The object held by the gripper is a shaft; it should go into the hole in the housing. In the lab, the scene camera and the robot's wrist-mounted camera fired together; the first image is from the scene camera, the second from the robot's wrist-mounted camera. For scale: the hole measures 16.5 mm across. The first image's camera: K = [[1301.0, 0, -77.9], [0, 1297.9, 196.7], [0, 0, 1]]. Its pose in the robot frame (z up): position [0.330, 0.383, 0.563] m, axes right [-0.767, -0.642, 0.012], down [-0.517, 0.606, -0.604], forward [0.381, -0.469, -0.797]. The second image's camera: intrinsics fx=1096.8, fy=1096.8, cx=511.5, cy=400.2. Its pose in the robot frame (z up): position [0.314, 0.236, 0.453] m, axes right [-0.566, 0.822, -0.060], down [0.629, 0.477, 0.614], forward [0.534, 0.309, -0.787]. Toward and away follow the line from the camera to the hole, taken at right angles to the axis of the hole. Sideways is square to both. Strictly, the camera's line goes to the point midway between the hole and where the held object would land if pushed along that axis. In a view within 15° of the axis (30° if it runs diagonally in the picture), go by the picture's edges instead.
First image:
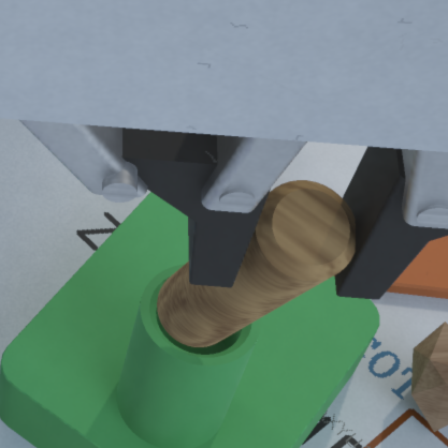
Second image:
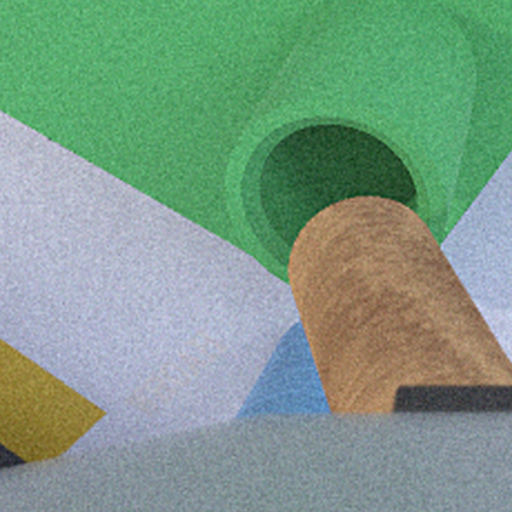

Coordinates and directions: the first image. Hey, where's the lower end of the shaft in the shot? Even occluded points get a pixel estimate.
[193, 309]

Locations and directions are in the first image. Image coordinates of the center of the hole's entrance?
[200, 313]

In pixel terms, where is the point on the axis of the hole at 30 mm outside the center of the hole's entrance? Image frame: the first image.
[232, 220]

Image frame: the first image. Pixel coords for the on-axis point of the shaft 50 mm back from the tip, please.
[284, 245]

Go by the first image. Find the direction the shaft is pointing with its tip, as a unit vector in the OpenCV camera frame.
[-0.07, 0.27, 0.96]

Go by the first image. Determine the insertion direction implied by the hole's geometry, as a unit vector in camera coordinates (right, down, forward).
[-0.01, 0.60, 0.80]

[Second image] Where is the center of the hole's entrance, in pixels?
[336, 206]

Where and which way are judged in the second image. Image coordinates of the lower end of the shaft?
[360, 260]

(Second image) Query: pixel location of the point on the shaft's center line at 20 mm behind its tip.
[406, 357]

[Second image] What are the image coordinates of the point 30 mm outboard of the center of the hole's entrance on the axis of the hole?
[266, 382]

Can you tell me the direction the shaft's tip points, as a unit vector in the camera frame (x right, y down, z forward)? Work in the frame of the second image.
[-0.30, -0.51, 0.80]

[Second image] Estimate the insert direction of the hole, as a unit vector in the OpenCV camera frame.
[0.06, -0.61, 0.79]

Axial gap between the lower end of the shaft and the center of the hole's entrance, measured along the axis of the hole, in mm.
6.4 mm

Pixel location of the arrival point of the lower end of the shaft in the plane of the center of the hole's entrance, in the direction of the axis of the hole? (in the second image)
[371, 228]

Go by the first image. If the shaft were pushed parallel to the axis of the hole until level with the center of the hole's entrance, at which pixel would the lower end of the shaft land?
[187, 327]

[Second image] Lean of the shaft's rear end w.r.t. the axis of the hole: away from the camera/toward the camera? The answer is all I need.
Toward

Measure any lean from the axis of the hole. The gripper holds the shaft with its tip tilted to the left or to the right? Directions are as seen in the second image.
The tip is tilted to the left.

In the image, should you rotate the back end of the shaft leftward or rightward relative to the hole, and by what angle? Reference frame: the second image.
Leftward, 17°

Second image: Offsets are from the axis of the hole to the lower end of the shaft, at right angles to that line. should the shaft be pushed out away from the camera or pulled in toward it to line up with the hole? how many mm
pulled in toward the camera, 1.0 mm

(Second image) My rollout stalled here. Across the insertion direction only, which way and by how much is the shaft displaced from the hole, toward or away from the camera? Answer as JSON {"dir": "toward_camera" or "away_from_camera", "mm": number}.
{"dir": "away_from_camera", "mm": 1.0}

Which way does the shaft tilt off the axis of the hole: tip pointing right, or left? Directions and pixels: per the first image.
Left

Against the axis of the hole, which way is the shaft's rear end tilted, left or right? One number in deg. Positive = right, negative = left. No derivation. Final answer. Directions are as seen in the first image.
11
